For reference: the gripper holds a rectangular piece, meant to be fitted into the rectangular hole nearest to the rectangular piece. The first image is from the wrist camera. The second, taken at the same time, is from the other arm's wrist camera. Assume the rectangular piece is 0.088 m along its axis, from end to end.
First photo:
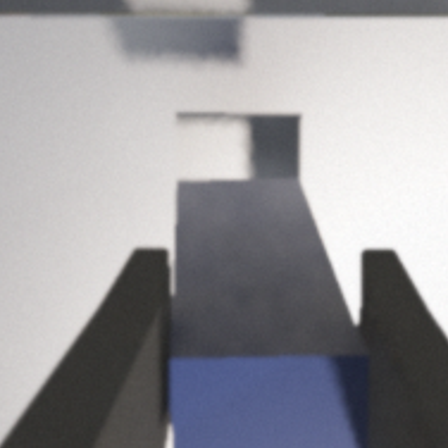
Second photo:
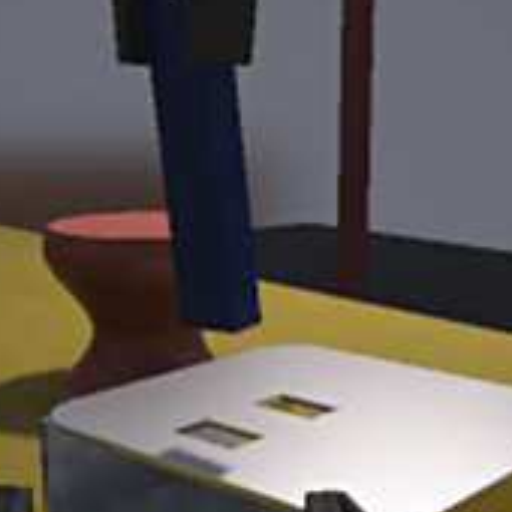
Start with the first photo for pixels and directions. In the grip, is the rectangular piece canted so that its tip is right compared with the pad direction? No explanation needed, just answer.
no
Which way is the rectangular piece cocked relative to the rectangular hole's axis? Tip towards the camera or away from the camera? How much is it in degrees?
away, 6°
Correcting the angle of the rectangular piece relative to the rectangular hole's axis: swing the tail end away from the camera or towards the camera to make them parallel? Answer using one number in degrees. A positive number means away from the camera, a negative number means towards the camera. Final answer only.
6
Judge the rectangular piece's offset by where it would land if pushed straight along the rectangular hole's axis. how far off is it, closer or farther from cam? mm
farther, 1.8 mm
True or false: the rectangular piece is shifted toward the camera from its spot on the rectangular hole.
False
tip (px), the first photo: (238, 213)
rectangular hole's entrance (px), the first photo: (238, 150)
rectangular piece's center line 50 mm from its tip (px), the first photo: (252, 303)
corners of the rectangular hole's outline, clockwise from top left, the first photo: (175, 112), (302, 112), (301, 189), (176, 188)
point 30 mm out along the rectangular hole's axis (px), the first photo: (234, 203)
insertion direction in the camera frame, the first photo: [0.00, -0.30, 0.96]
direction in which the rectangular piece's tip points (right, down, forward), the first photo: [-0.06, -0.20, 0.98]
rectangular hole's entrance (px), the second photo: (218, 433)
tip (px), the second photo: (221, 325)
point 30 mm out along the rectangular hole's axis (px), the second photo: (218, 325)
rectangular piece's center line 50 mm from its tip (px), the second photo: (200, 137)
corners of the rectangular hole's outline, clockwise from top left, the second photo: (171, 430), (206, 419), (266, 436), (231, 449)
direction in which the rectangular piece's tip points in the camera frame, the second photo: [0.10, 0.97, 0.21]
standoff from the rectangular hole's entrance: 29.6 mm
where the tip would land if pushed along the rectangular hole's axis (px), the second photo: (221, 431)
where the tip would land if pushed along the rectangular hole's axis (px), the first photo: (242, 161)
